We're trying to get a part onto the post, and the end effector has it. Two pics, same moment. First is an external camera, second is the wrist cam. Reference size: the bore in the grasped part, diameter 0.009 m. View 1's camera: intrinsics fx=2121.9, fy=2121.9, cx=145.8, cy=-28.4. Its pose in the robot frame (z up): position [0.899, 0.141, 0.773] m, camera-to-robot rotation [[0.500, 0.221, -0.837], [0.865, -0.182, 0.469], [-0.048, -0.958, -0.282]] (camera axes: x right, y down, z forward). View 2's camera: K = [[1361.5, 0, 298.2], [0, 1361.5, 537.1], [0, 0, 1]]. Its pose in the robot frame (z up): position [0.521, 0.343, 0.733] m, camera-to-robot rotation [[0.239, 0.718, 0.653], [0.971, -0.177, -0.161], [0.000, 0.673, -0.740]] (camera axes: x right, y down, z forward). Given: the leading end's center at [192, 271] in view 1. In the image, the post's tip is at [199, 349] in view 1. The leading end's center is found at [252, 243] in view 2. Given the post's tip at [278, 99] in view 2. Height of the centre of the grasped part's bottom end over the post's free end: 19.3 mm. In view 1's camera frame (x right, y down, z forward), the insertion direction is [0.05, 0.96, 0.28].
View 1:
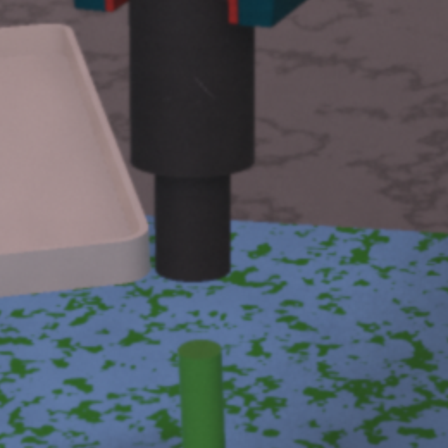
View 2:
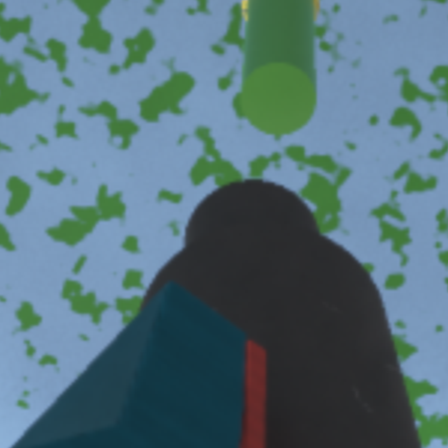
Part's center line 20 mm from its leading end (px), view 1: [192, 165]
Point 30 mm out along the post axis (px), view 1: [192, 202]
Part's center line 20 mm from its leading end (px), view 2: [261, 336]
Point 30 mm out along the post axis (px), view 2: [274, 239]
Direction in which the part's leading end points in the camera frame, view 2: [-0.07, -0.59, 0.80]
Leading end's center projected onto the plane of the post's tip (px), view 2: [256, 155]
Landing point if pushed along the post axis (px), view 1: [197, 366]
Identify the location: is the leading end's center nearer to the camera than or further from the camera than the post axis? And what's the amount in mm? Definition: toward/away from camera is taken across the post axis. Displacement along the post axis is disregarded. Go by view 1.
7.0 mm nearer
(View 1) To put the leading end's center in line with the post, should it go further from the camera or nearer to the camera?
Further
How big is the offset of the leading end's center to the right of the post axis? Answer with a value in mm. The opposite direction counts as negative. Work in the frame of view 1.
-0.6
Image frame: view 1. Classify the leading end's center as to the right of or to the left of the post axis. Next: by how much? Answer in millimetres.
0.6 mm left
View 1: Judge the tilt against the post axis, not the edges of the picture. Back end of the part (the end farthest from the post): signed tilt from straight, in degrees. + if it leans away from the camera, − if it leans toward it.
7°
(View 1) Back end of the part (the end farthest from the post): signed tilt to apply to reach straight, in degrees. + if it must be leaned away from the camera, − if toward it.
-7°
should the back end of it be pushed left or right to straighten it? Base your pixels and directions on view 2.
left
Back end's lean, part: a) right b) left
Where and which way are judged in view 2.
a
